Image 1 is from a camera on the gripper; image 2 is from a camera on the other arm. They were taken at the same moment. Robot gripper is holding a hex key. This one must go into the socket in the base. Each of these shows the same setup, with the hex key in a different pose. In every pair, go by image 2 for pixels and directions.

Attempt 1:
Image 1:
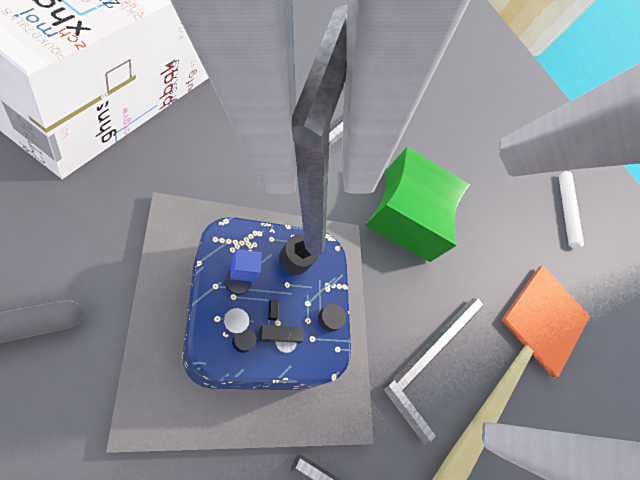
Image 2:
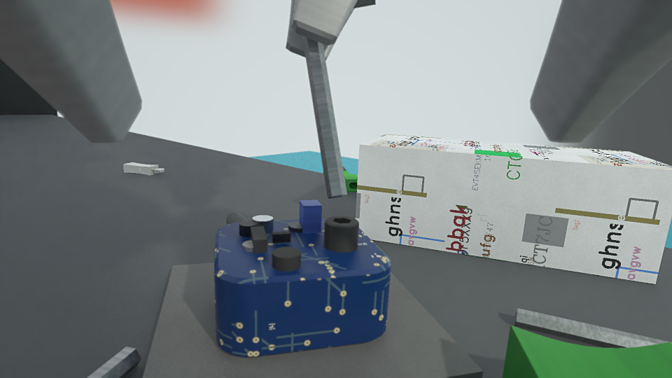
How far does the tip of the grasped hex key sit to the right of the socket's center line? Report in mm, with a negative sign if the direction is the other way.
-1
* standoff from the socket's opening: 7 mm

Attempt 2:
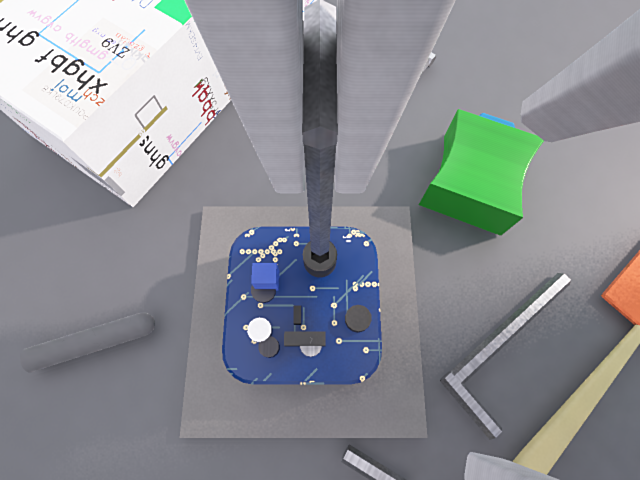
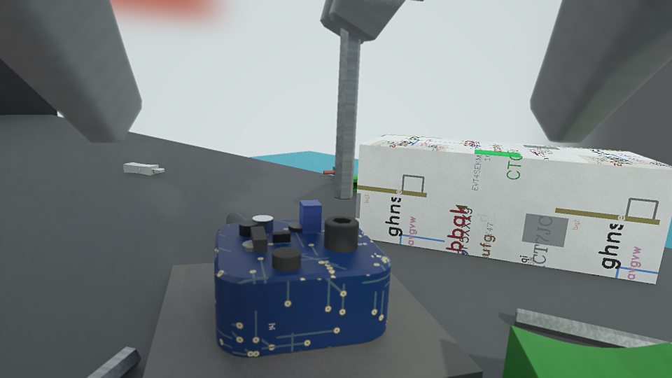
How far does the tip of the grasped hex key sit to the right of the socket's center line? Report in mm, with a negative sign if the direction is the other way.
0
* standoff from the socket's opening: 7 mm

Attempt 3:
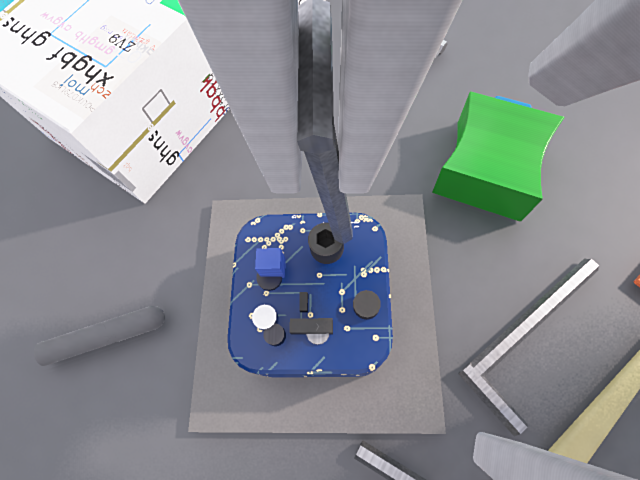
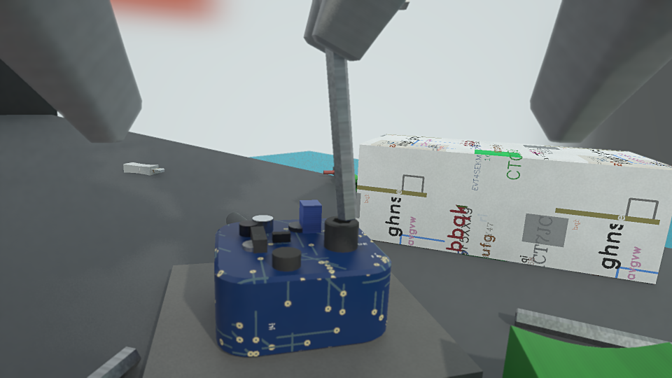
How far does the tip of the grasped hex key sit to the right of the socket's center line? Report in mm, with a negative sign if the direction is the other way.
2
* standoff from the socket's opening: 2 mm

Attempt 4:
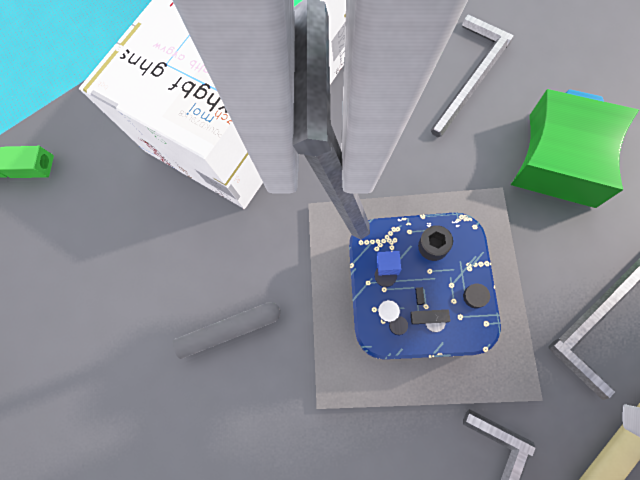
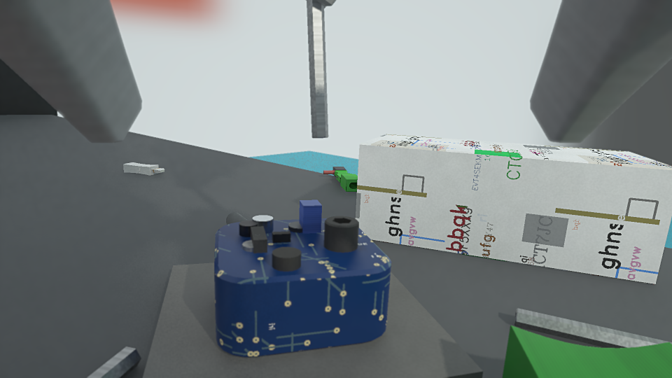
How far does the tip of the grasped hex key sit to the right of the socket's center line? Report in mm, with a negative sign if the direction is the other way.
-7
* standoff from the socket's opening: 20 mm
